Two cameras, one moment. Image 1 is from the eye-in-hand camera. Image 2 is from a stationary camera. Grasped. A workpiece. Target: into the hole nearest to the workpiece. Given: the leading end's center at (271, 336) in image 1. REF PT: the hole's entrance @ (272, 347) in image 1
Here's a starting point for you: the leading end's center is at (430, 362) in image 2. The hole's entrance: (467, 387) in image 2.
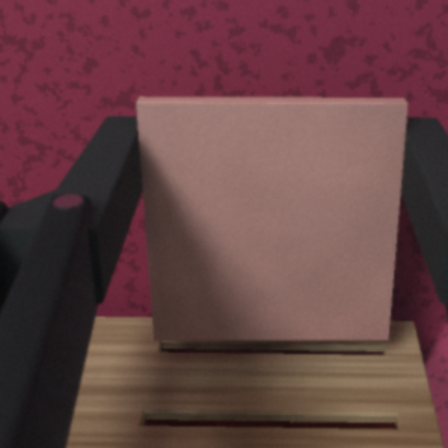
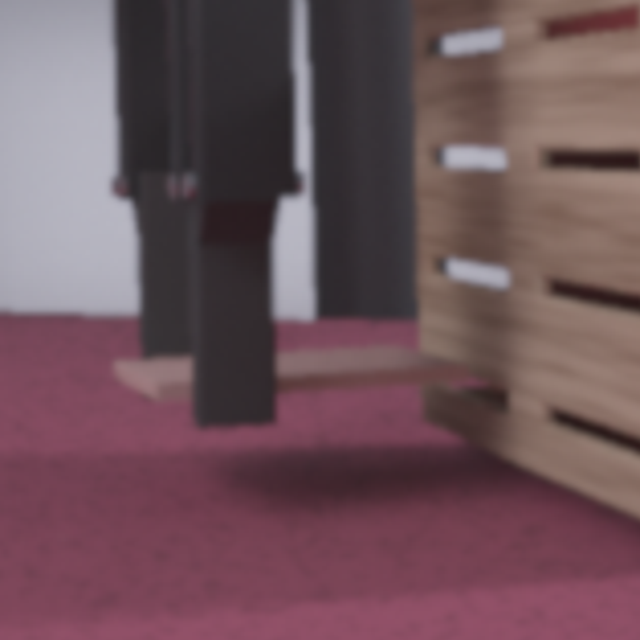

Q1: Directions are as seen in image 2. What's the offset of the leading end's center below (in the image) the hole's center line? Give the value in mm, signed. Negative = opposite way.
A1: -5.6
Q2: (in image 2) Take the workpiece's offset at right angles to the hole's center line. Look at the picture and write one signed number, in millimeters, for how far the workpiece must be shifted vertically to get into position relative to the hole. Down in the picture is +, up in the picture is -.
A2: +5.6 mm
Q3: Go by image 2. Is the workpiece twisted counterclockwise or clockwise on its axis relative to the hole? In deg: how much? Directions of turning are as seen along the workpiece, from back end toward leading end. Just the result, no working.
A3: Counterclockwise, 1 deg
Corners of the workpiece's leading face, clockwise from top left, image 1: (155, 332), (386, 331), (388, 340), (153, 341)
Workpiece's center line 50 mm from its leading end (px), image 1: (272, 149)
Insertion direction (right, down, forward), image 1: [-0.01, 0.92, 0.39]
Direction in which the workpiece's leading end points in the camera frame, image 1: [-0.01, 0.92, 0.39]
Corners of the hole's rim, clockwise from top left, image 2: (430, 365), (508, 392), (508, 412), (431, 383)
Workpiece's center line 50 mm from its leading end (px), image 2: (191, 377)
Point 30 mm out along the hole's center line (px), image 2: (328, 396)
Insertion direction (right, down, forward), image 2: [0.93, -0.02, 0.36]
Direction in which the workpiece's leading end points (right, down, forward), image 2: [0.93, -0.02, 0.36]
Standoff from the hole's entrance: 8.0 mm
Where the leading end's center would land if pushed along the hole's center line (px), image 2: (467, 360)
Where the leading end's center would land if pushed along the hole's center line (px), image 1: (271, 362)
